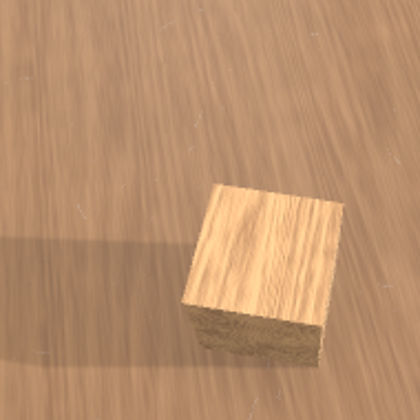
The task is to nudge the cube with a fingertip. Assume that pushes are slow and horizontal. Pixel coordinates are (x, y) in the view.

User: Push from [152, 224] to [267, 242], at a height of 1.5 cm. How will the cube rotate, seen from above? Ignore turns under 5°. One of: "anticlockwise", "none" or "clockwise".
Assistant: clockwise
